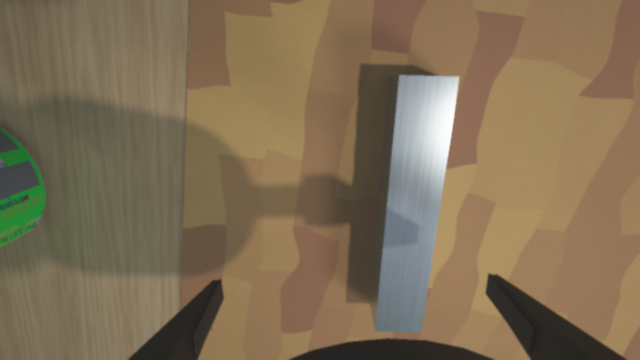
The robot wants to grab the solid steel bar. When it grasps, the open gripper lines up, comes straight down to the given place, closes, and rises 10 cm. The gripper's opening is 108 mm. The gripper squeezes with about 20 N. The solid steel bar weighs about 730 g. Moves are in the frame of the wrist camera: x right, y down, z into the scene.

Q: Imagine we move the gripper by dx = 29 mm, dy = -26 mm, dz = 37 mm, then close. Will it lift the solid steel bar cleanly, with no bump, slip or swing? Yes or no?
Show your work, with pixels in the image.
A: Open fingertips: [298, 216] and [505, 211]
Their height above the table: 19 mm
Way in: clear.
The fingers overlap it by 7 mm from their tips.
Width at the pads: 26 mm
Once gripped, the pads press on it head-on.
Weight: about 730 g
Center of mass: [405, 210], 1 mm horizontally from the middle of where it's gripped
The pads can hold that.
Answer: Yes
